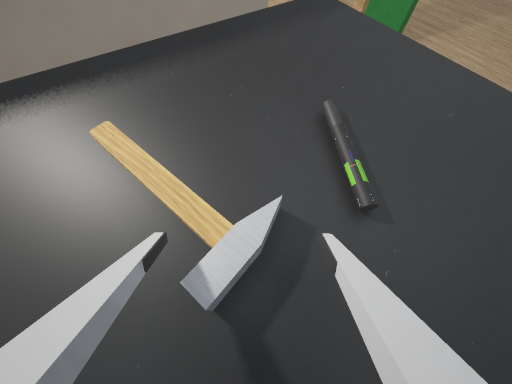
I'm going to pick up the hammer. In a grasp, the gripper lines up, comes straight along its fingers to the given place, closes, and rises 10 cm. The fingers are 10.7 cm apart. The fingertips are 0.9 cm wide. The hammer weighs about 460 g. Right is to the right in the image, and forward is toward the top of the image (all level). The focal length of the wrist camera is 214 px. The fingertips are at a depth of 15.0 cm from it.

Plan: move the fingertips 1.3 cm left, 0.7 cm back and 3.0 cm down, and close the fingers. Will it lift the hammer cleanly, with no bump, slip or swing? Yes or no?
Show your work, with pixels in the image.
Open fingertips: [163, 256] and [295, 258]
Their height above the table: 0.8 cm
Way in: clear.
The fingers overlap it by 3.3 cm from their tips.
Width at the pads: 4.9 cm
Once gripped, the pads press on it head-on.
Weight: about 460 g
Center of mass: [224, 243]
The pads can hold that.
Answer: Yes

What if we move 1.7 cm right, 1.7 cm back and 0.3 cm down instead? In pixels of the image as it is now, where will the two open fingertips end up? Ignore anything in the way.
[188, 262] and [347, 263]

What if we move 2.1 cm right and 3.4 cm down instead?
[206, 249] and [334, 250]
